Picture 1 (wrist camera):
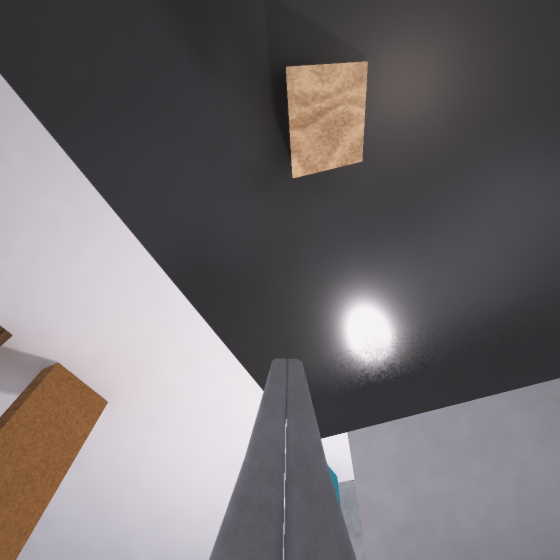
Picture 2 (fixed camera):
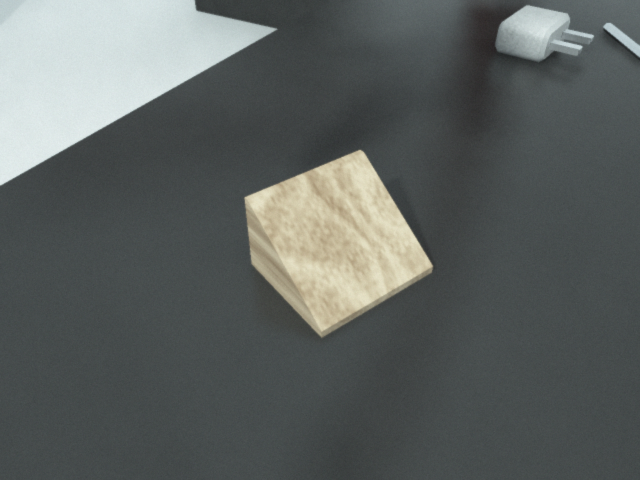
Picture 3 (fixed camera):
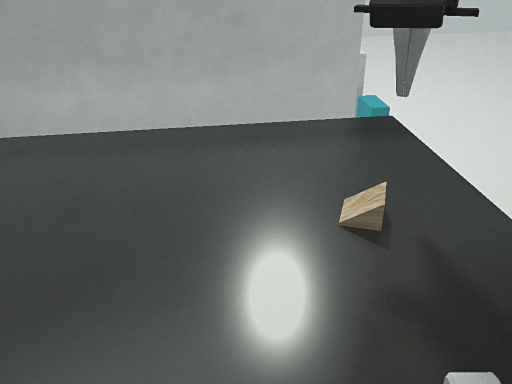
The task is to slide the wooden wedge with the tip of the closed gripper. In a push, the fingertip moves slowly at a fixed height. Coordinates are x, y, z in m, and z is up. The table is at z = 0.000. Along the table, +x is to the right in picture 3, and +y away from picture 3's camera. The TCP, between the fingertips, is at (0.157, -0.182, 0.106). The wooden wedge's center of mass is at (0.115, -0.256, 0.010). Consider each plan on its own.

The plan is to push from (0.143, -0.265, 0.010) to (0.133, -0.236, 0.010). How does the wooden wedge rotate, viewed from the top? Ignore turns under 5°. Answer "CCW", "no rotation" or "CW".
CCW

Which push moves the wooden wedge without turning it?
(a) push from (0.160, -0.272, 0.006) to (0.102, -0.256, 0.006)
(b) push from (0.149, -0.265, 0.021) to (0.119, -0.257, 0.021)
(b)
